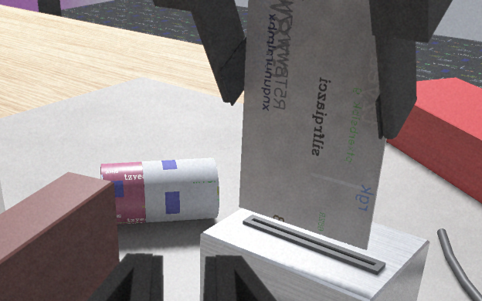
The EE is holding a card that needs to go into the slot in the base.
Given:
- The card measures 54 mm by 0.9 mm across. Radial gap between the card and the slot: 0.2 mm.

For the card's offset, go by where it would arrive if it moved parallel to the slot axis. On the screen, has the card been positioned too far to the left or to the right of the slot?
It has been positioned too far to the left.

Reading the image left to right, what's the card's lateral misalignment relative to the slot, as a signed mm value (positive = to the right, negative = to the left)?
-4.6 mm

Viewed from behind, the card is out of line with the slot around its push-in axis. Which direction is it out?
Counterclockwise

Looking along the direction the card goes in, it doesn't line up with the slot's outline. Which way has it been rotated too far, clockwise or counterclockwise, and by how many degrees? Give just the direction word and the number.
counterclockwise 2.5

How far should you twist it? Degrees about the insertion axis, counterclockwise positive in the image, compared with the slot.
-2.5

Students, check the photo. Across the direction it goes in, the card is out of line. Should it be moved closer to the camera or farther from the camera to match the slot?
Farther

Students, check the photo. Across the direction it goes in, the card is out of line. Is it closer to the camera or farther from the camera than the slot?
Closer
